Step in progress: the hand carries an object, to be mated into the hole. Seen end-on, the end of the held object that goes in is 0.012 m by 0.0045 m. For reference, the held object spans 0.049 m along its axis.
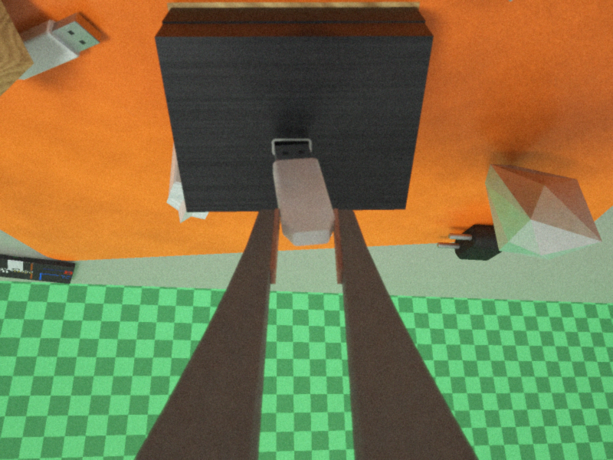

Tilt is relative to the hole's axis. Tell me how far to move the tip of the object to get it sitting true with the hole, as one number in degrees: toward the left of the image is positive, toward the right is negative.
-6°
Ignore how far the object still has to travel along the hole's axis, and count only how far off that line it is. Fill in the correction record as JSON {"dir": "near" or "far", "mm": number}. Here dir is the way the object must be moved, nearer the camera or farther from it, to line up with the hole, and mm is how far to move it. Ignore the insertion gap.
{"dir": "far", "mm": 2.4}
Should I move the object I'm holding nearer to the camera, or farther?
I should move it farther.
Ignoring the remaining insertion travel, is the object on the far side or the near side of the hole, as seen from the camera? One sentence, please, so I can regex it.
It is on the near side.
